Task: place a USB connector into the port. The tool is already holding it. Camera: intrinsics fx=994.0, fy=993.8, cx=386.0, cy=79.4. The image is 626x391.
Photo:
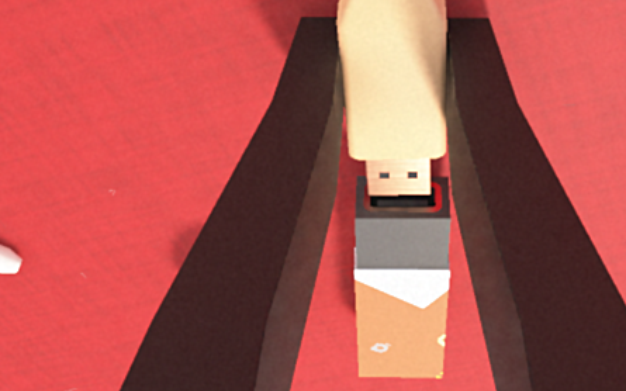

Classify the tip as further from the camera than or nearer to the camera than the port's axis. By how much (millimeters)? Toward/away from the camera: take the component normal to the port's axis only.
Further, 0.4 mm
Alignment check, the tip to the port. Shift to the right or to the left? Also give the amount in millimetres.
Right, 0.7 mm
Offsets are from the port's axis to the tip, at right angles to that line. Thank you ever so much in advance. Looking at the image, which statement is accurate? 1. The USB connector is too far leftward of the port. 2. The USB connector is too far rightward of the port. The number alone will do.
1
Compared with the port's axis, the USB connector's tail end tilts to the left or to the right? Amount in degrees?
Left, 2 degrees
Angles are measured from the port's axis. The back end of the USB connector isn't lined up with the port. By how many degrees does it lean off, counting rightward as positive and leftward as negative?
-2°
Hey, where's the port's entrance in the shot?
(402, 196)
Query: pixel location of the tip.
(399, 186)
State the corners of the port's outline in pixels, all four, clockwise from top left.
(370, 186), (435, 186), (435, 207), (369, 207)
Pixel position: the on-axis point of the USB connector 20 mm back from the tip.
(396, 112)
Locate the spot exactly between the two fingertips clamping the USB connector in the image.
(394, 61)
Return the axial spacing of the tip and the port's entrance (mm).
2.7 mm
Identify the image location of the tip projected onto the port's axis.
(402, 187)
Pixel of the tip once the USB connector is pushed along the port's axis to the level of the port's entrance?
(399, 195)
